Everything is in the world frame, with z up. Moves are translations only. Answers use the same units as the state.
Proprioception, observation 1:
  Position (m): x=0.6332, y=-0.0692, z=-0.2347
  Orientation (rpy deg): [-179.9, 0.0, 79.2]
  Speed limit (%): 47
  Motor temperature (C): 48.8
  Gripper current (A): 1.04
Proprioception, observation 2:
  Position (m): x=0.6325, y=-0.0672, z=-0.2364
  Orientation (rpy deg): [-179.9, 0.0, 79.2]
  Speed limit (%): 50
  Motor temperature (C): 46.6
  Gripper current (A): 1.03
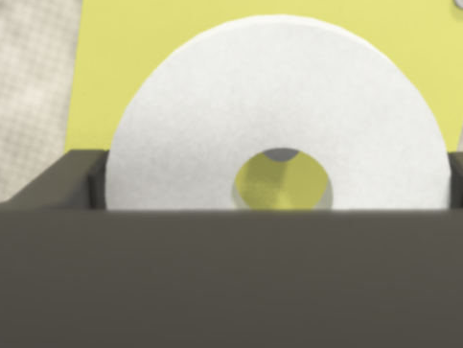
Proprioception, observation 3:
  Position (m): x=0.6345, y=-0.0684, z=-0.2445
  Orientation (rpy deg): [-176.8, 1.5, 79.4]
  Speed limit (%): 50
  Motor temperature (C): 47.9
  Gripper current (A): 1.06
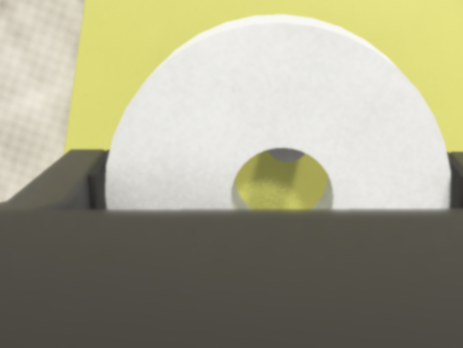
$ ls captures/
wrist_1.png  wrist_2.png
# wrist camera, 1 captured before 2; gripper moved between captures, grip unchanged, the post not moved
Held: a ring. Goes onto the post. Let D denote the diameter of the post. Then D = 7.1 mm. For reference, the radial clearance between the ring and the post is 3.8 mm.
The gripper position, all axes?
x=0.6345, y=-0.0684, z=-0.2445
